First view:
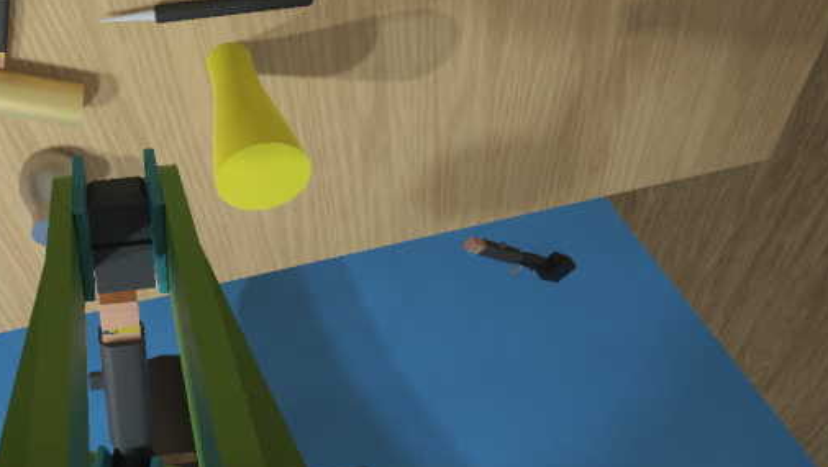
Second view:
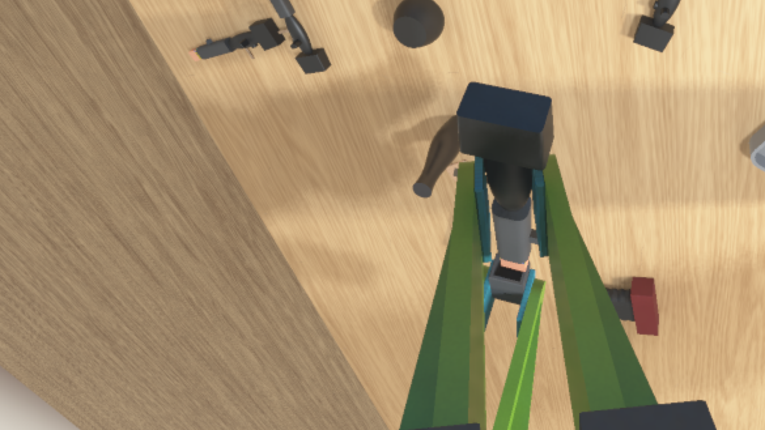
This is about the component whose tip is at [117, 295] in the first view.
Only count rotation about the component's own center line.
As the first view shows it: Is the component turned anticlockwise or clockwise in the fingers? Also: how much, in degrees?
anticlockwise, 20.1°
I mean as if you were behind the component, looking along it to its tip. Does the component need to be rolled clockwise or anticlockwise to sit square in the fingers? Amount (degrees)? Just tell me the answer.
anticlockwise, 20.1°
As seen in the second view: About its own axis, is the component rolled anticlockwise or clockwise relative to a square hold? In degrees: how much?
clockwise, 20.1°
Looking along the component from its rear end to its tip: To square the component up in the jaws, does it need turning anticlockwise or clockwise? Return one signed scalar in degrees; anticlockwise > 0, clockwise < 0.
+20.1
